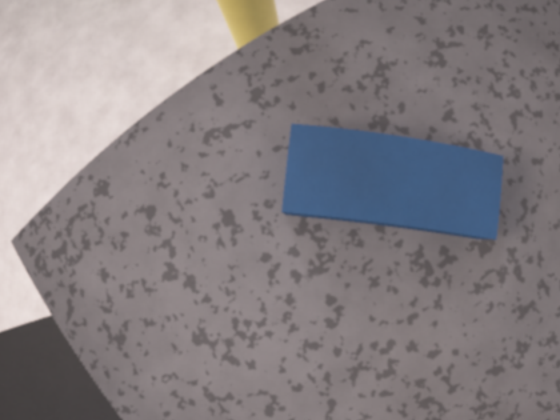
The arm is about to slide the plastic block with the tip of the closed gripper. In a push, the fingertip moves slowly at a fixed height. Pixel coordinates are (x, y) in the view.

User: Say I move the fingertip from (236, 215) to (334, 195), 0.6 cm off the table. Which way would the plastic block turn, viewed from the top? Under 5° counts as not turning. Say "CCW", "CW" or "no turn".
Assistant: no turn
